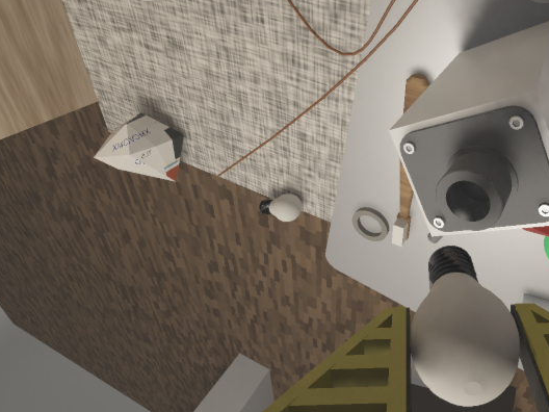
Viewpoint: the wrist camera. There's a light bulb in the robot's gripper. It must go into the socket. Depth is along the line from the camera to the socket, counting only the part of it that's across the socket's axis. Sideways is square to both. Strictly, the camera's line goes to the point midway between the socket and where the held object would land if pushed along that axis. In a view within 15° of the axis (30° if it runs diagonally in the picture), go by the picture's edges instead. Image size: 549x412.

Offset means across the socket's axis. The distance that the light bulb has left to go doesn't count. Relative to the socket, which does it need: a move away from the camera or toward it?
toward

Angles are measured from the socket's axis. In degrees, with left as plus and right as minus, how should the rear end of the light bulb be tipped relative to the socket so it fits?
+21.0°

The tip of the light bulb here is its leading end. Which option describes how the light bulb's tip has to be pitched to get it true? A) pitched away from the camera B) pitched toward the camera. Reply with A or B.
B

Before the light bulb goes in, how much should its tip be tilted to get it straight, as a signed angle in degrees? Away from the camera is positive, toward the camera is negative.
-16.3°

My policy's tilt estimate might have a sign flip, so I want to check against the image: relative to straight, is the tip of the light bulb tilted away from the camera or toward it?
The tip is tilted away from the camera.
